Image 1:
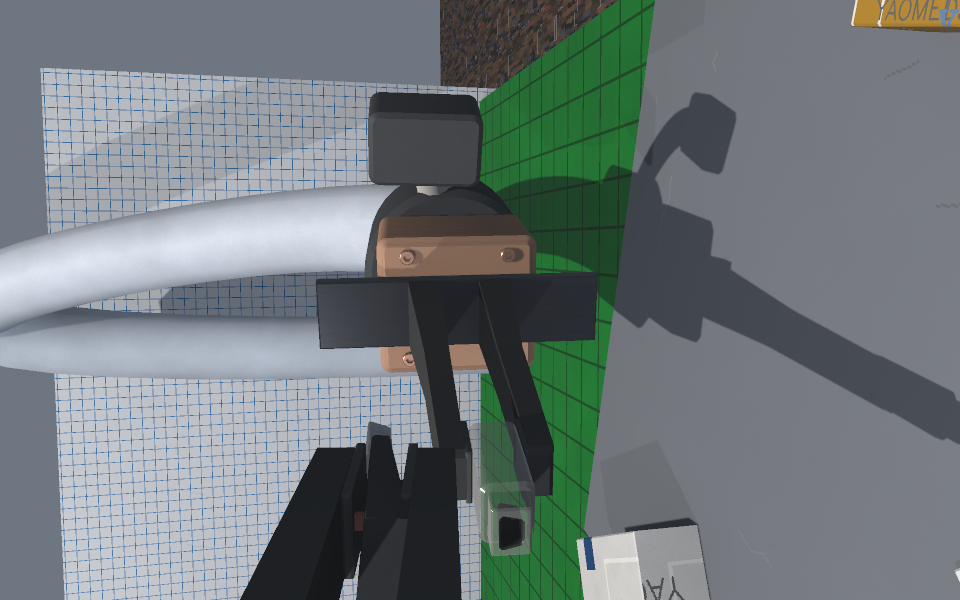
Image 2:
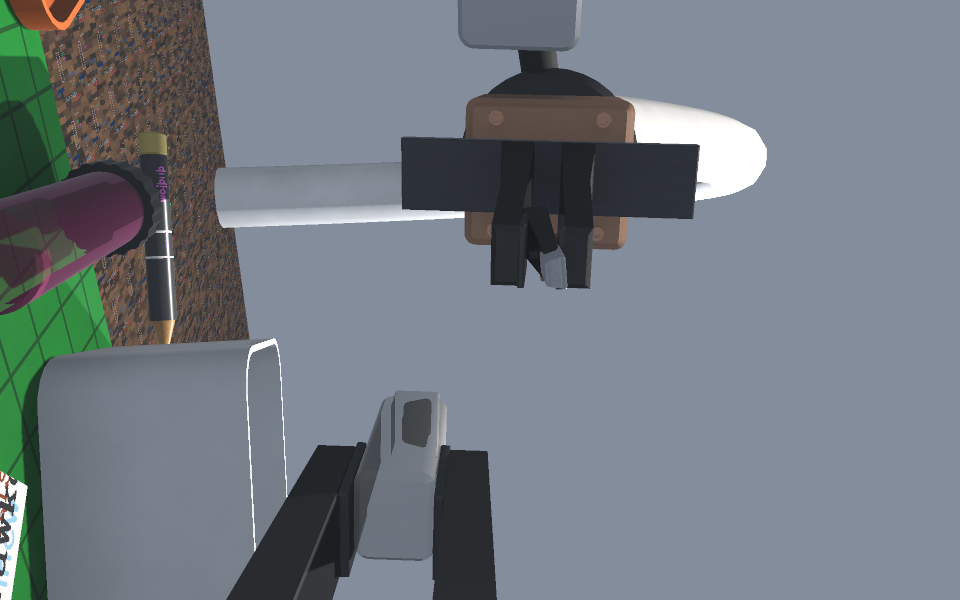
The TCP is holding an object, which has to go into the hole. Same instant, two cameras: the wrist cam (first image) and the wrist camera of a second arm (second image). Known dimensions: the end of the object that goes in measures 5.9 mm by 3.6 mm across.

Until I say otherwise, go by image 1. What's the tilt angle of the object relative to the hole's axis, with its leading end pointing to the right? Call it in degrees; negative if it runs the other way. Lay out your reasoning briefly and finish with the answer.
Leading end at [378, 438]
30 mm back along its center line: [382, 542]
If it were straight, that would be at [371, 550]
The difference has a component of 11.7 px to the right
At about 8.39 px/mm, that's 11.7 / 8.39 = 1.4 mm
Its back end leans asin(1.4 / 30) = 3° that way, so its leading end points to the left
Answer: -3
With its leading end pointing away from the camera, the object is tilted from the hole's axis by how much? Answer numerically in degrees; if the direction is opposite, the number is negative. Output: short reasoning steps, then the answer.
If it were straight, the object would be seen about 26° from end-on
It's seen about 24° from end-on
Its back end leans 26 - 24 = 2° nearer to the camera, so its leading end points further from the camera
Answer: 2
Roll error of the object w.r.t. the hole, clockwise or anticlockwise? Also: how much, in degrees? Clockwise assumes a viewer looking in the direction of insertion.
8° clockwise
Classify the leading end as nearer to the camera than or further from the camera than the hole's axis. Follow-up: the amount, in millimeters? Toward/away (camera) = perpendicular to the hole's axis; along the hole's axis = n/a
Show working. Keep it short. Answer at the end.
Image 1: leading end at [378, 438], hole at [511, 532]
Image 2: leading end at [555, 273], hole at [417, 417]
Let g be the gap along the axis, d the offset away from image 1's camera, and s the offset to the right in image 1
s ≈ -20.2 mm
In image 1 it looks -18.5 mm out along the axis: 0.55 g + 0.83 d + 0.1 s = -18.5
In image 2 it looks 28.5 mm out along the axis: 0.4 g - 0.91 d - 0.1 s = 28.5
Solving: g = 8.4 mm, d = -25.4 mm
Answer: 25.4 mm nearer
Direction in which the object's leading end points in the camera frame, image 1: [-0.14, -0.25, 0.96]
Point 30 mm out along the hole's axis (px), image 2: [430, 359]
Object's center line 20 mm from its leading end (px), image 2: [543, 247]
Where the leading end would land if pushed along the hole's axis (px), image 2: [559, 284]
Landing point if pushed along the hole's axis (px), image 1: [379, 416]
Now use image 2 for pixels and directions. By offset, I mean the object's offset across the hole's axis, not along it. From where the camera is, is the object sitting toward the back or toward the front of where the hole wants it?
front
